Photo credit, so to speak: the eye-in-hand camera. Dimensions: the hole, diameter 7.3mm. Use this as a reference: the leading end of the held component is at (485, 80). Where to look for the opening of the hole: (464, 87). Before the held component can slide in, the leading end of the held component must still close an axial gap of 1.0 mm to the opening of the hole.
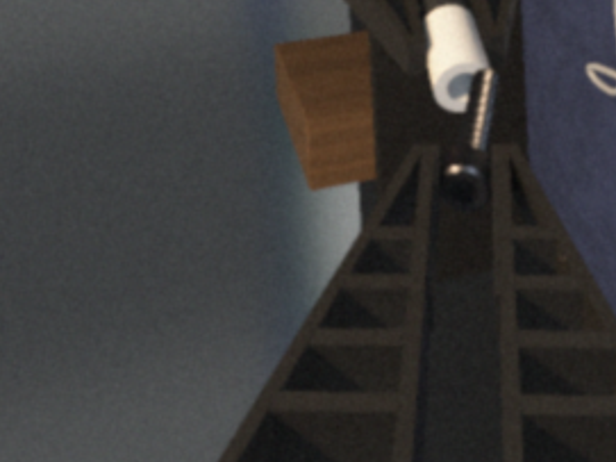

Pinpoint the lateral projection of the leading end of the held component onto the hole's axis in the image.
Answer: (464, 90)

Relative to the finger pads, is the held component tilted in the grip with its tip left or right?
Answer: right

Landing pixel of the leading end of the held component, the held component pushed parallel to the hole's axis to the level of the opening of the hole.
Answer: (484, 76)

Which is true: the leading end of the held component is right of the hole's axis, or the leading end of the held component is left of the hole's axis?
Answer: right

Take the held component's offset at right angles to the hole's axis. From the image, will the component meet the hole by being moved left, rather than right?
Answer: Yes

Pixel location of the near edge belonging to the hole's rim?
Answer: (460, 73)

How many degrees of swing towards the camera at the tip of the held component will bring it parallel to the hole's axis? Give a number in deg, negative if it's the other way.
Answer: 11

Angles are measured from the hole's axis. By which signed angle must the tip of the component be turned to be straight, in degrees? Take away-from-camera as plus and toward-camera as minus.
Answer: -11°

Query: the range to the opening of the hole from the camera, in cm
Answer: 18.7 cm

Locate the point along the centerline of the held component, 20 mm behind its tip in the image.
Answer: (473, 141)

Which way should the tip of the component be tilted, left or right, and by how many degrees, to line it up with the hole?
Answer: Left, 16 degrees

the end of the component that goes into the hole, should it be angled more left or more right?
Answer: left

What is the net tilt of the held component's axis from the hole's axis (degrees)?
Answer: 19
